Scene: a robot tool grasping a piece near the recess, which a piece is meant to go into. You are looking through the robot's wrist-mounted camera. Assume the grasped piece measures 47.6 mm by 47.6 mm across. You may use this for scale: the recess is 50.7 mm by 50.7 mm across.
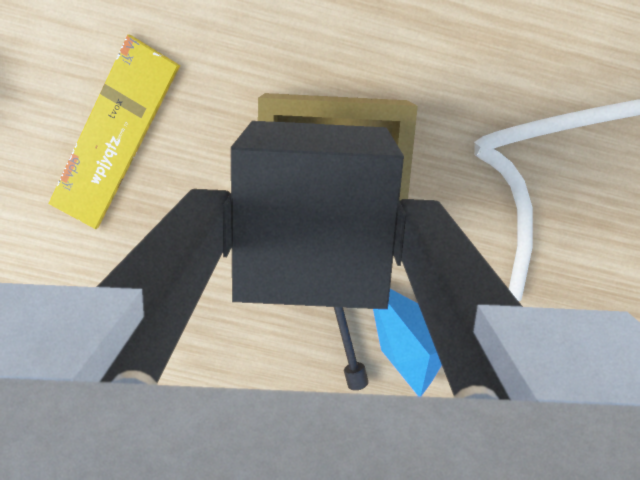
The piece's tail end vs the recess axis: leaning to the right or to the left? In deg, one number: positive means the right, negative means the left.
-0.3
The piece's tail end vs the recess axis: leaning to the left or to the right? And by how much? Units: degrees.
left, 0.3°
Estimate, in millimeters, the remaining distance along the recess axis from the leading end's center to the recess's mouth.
Hard to tell when looking along the axis: roughly 12 to 36 mm. A side view would settle it.
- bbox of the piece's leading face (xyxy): [253, 122, 384, 249]
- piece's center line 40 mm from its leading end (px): [314, 224]
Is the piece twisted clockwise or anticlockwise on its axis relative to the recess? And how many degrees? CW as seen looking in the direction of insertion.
0.0°
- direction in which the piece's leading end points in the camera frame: [0.01, -0.36, 0.93]
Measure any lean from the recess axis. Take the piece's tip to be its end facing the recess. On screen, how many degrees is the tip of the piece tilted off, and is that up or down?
2.3°, up
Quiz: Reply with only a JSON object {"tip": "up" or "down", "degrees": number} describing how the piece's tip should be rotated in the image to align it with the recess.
{"tip": "down", "degrees": 2.3}
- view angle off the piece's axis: 15.7°
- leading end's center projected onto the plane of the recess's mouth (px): [316, 174]
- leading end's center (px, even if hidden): [316, 188]
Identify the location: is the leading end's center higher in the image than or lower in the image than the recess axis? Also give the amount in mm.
higher, 2.4 mm
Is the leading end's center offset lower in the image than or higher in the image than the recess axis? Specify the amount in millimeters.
higher, 2.4 mm
